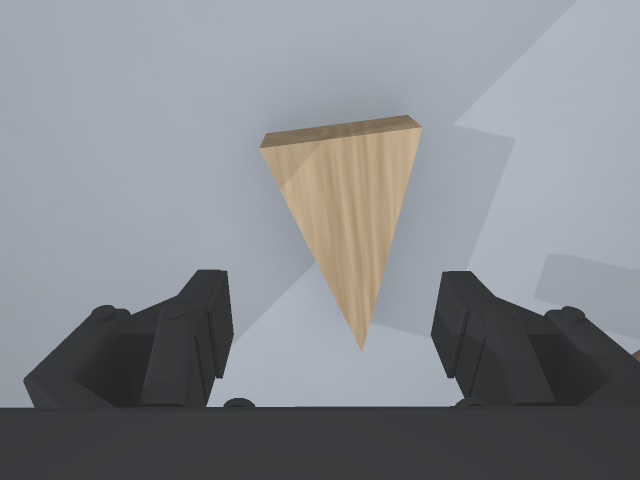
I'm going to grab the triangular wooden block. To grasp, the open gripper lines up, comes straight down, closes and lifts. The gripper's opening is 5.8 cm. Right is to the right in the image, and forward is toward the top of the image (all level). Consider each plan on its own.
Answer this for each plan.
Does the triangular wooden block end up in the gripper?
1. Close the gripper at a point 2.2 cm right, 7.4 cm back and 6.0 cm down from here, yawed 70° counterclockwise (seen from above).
No
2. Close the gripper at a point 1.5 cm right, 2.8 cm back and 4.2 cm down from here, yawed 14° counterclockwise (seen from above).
No
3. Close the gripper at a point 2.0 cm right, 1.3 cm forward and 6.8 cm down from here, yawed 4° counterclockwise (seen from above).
No
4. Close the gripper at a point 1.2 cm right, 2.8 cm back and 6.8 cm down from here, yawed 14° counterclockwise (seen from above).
Yes
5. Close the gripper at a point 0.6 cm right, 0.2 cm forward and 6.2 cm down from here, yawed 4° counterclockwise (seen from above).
Yes
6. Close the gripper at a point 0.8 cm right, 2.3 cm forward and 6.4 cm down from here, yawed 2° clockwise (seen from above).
No
